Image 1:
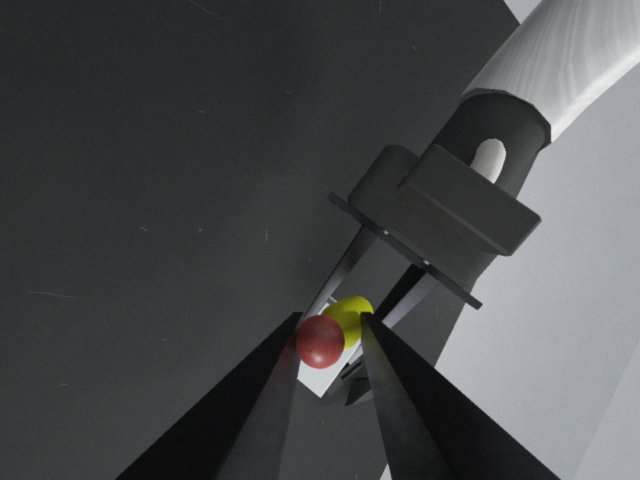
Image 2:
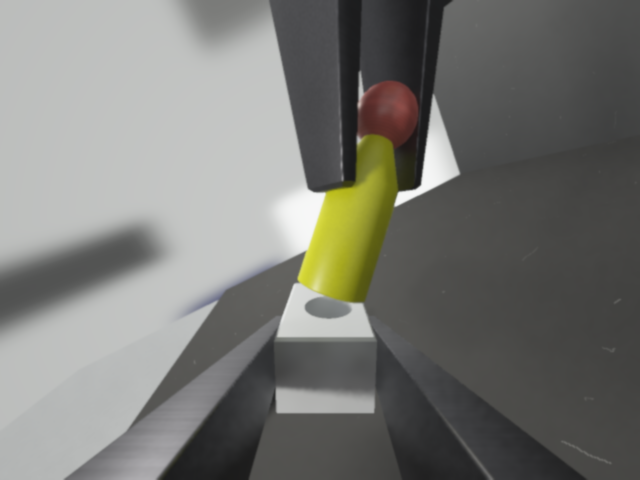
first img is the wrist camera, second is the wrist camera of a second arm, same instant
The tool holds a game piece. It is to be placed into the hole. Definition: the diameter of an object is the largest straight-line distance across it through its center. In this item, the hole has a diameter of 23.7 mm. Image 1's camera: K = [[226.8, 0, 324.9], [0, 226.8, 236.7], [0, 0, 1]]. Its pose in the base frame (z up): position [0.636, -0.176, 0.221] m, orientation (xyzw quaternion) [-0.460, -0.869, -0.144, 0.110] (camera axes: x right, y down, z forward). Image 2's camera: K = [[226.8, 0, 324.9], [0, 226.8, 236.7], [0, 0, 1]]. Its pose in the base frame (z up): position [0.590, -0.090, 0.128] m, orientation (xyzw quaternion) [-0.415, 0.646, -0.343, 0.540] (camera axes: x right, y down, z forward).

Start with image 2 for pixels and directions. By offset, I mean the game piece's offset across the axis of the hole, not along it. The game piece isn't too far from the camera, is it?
No, it isn't.

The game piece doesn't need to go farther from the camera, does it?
Yes, it does.

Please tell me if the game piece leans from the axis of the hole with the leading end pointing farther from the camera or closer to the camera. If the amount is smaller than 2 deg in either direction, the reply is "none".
Closer

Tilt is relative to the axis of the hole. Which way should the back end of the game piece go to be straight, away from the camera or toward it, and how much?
Toward the camera, 11.5 degrees.

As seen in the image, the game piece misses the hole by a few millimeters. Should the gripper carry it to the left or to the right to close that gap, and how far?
To the left, 0.9 mm

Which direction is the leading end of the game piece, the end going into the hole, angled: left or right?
left

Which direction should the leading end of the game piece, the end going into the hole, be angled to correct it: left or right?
right
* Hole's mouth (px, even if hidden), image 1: (323, 344)
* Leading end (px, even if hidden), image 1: (356, 313)
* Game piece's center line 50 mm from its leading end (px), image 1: (327, 334)
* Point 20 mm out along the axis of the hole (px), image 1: (322, 356)
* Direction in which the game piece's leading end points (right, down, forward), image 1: [0.37, 0.12, 0.92]
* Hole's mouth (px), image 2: (328, 306)
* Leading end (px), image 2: (331, 290)
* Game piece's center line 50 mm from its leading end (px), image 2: (377, 142)
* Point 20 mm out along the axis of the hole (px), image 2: (328, 266)
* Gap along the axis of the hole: 23.1 mm
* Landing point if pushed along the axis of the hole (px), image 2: (330, 355)
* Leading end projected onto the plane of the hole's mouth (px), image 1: (352, 305)

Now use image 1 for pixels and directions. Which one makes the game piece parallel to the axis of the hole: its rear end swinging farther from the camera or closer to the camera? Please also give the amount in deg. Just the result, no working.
Farther, 4.6 deg
